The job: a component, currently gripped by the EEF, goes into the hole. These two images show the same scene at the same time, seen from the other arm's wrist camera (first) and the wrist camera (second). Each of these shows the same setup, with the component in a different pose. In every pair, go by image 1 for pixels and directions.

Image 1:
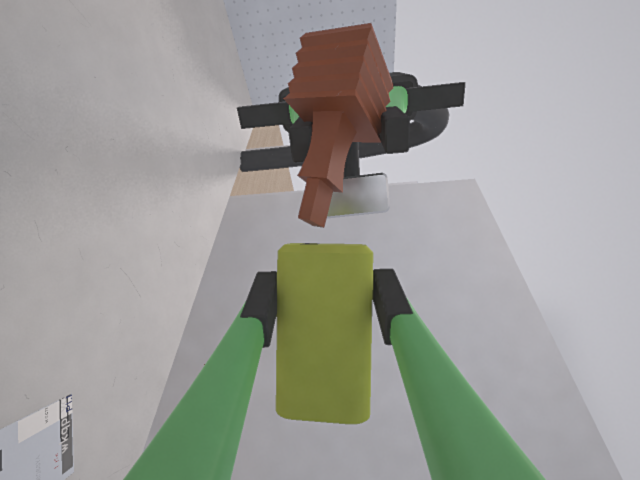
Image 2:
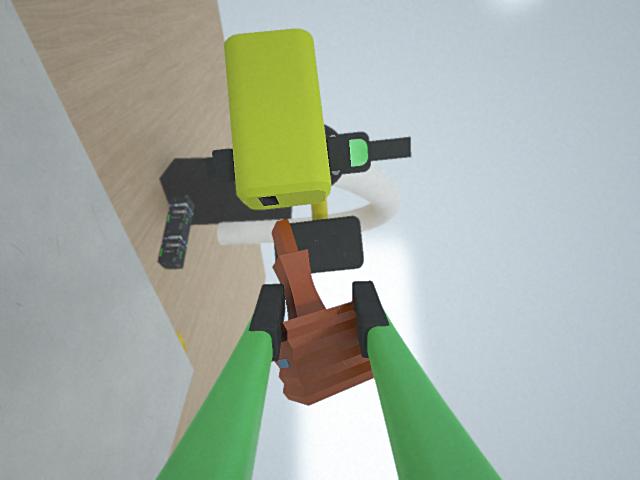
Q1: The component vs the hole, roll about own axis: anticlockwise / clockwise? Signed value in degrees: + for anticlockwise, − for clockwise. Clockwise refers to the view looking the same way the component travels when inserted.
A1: -20.0
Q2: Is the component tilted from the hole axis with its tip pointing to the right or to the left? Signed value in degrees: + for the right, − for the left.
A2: -12.6
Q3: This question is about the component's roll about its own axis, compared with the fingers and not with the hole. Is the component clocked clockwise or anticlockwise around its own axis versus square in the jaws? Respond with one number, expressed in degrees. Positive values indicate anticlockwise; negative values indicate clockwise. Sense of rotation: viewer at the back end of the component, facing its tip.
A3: -18.6
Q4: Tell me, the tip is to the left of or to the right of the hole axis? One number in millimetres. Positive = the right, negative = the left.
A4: +0.2
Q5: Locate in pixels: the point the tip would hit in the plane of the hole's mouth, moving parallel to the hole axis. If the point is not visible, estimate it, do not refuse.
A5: [311, 245]

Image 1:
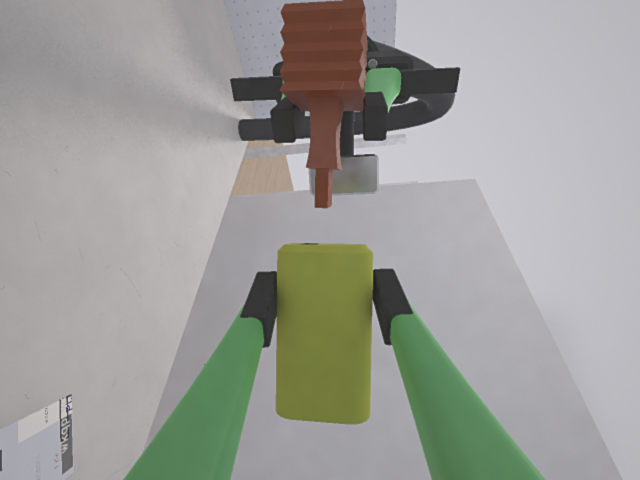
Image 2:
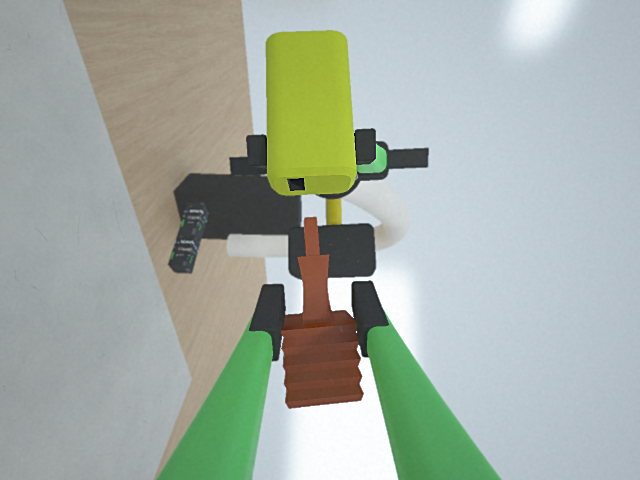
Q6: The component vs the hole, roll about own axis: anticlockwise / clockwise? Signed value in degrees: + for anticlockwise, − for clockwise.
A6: -2.8
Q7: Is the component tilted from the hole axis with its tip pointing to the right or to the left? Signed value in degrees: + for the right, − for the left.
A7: -0.8
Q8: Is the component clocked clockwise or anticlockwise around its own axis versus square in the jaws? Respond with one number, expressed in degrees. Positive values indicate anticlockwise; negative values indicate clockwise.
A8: -3.0
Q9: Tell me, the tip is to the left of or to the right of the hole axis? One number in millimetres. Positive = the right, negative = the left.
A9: +4.3
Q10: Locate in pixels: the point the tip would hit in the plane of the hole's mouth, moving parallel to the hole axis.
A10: [322, 244]

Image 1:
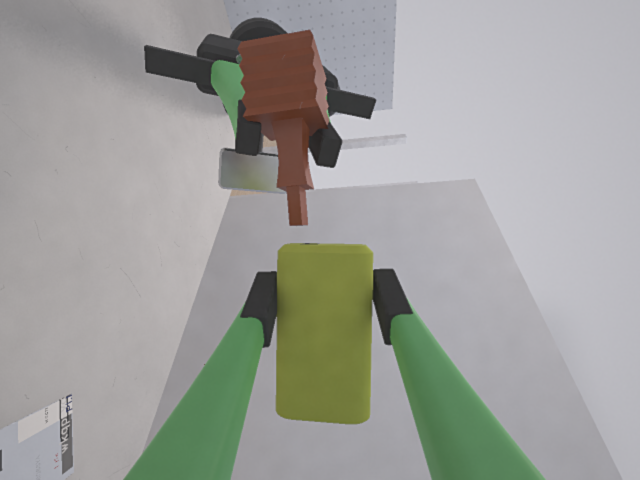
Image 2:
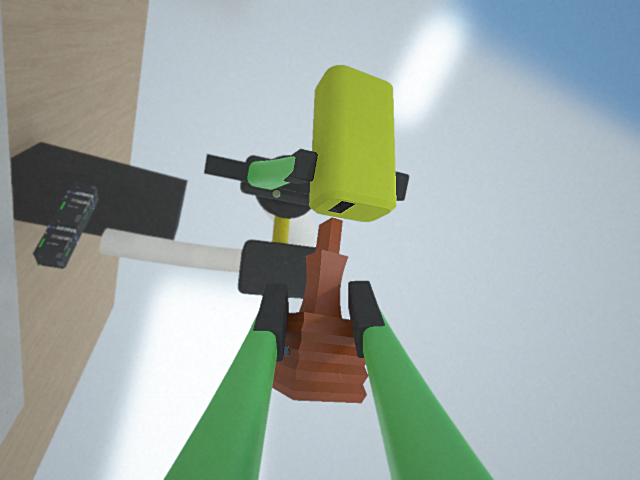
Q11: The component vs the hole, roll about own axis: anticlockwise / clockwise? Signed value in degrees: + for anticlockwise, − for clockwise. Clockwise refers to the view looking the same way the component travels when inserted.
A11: -2.5
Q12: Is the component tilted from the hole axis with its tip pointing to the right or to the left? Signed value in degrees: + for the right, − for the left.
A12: +5.2
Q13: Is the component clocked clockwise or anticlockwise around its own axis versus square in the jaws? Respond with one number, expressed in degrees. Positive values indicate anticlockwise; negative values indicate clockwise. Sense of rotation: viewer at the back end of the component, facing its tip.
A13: -26.5
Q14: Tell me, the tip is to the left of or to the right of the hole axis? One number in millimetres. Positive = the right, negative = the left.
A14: -4.0
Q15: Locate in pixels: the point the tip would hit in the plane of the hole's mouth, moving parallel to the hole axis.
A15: [299, 243]

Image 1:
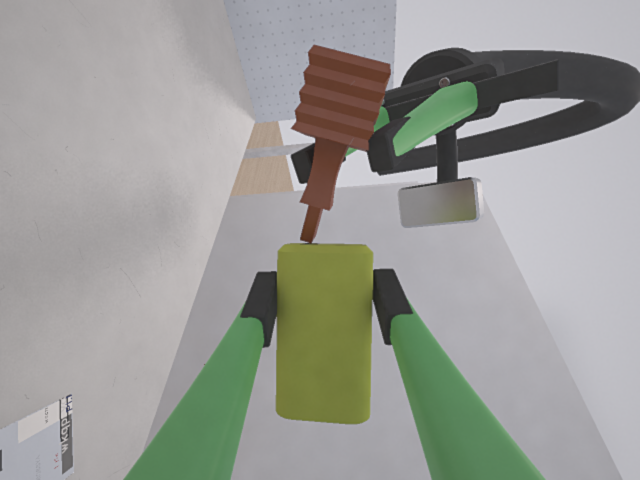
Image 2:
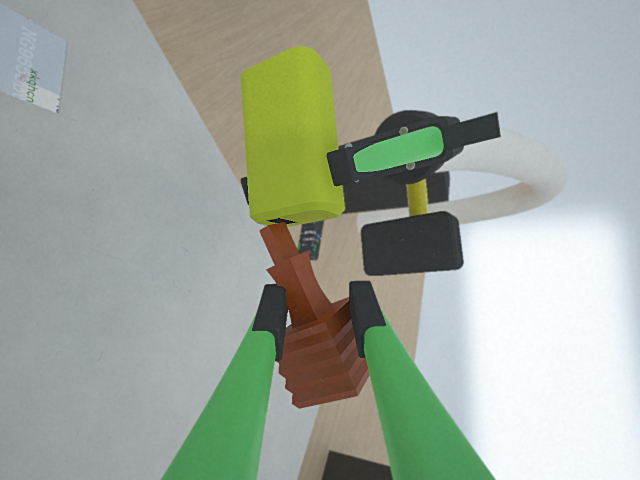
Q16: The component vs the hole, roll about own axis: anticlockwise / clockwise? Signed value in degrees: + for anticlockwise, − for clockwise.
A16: +1.1
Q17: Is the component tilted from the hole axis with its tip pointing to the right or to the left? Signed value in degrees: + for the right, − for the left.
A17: -13.5
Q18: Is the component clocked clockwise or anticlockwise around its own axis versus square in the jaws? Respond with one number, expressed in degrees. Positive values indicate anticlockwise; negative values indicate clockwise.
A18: +28.2
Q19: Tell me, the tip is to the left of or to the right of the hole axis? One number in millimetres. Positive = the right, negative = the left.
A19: -0.9
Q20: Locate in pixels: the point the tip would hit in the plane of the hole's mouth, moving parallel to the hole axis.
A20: [307, 243]
